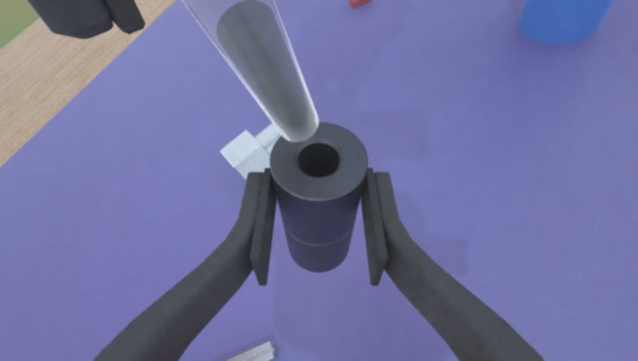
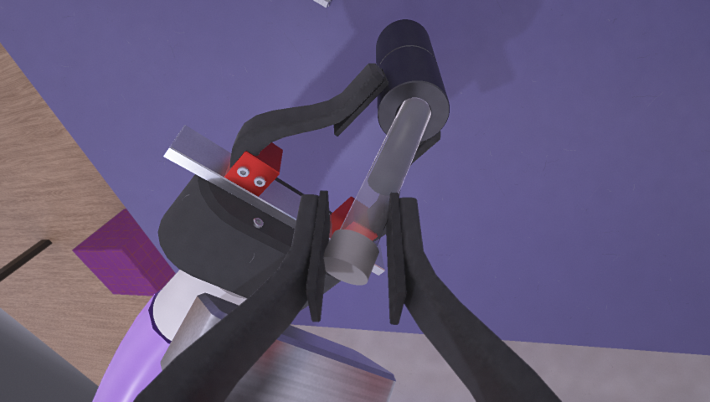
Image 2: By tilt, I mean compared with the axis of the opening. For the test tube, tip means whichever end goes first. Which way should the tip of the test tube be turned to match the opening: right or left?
Left
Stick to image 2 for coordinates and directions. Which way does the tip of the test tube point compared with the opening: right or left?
Right
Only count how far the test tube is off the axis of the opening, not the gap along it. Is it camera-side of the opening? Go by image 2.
Yes.
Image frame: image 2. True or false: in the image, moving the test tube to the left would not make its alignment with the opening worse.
True
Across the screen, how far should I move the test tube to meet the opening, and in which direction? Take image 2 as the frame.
1.5 mm to the left
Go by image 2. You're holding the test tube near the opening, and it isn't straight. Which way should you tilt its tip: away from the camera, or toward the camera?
away
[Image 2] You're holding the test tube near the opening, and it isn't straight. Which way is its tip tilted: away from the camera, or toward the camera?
toward
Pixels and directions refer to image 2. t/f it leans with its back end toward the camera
false
